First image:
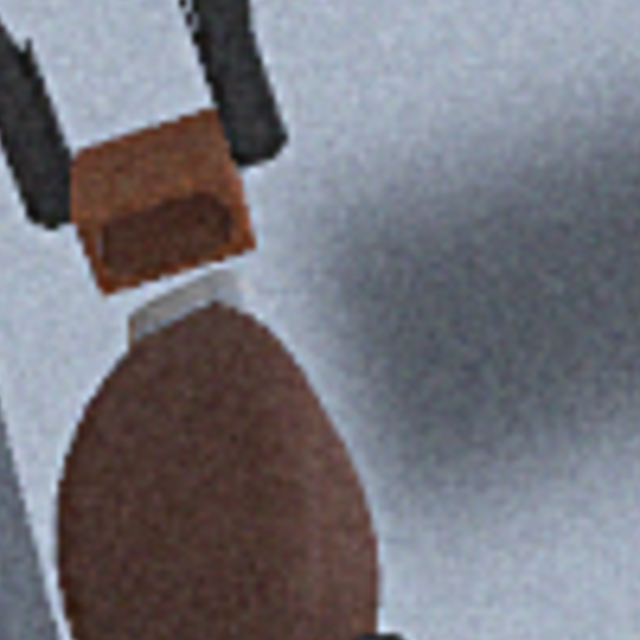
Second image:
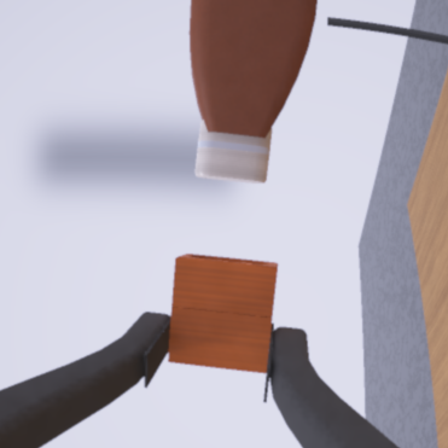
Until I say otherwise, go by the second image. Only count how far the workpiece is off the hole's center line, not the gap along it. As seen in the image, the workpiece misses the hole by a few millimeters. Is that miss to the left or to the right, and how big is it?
To the left, 2 mm

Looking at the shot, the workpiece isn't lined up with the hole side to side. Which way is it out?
Left

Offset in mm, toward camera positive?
-2 mm

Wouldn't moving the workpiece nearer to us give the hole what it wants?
Yes

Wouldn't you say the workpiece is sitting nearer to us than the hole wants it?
No
